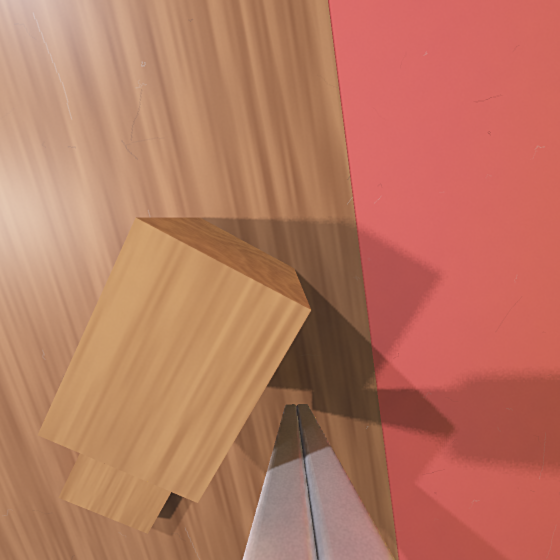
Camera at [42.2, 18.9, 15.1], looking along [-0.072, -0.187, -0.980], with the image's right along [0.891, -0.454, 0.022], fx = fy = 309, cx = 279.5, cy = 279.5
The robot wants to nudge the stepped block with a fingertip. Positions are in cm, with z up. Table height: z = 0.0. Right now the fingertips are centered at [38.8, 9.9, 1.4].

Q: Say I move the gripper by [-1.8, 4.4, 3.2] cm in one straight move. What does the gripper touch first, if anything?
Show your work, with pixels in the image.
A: Path of the gripper's tip: [296, 413] to [208, 393]
Height above the table: 1.4 cm to 4.5 cm
After 2.3 cm, a finger hits the stepped block at [219, 466].
Answer: The stepped block
